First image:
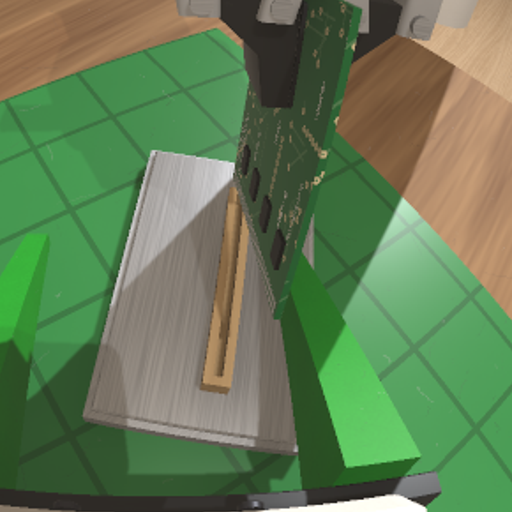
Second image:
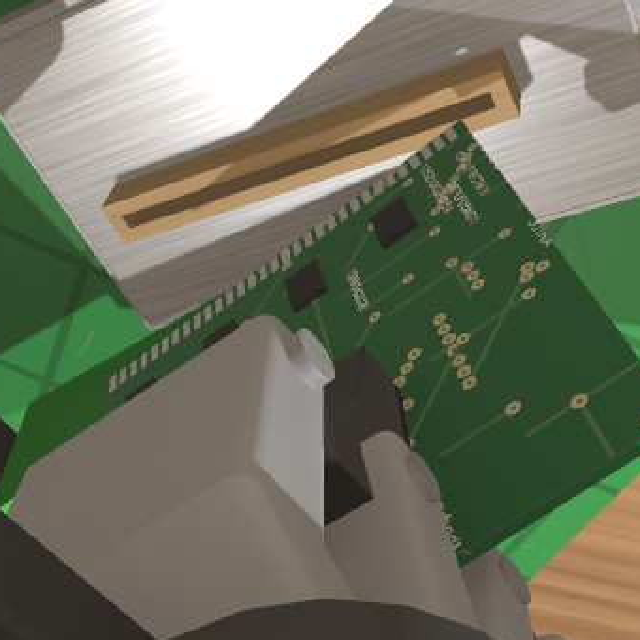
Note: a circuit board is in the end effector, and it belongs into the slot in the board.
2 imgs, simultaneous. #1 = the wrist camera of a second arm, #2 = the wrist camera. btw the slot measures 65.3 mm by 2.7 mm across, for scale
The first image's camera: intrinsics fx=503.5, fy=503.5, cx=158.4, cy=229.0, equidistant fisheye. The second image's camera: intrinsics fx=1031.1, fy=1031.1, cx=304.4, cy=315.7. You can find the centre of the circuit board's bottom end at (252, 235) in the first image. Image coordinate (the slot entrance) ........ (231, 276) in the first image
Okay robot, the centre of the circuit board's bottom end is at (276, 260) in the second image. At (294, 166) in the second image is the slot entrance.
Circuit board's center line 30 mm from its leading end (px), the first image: (274, 135)
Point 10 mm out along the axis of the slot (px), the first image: (236, 259)
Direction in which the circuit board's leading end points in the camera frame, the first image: [-0.08, 0.82, 0.57]
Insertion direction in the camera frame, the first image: [-0.03, 0.57, 0.82]
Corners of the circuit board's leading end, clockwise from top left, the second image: (109, 378), (453, 123), (459, 132), (116, 384)
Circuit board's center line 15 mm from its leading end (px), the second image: (289, 314)
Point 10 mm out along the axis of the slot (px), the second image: (281, 201)
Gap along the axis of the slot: 0.0219 m
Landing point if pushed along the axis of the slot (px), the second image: (305, 178)
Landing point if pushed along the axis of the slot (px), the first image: (239, 275)

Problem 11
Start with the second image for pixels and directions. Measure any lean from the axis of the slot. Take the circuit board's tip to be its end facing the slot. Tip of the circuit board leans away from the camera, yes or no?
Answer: Yes

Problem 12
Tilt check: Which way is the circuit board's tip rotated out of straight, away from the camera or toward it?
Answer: The tip is rotated 15° away from the camera.

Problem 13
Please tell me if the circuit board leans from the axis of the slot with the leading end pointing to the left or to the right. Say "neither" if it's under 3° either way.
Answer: Left

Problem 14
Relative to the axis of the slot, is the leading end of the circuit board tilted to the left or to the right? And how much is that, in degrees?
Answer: Left, 14°

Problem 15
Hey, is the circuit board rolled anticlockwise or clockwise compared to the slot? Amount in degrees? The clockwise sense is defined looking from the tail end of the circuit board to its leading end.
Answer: Anticlockwise, 11°

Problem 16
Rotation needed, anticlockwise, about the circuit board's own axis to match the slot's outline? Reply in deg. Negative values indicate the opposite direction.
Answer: -11

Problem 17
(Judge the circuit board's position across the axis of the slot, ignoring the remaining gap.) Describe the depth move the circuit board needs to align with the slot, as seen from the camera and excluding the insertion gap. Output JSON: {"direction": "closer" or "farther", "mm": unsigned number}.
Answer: {"direction": "closer", "mm": 1.4}
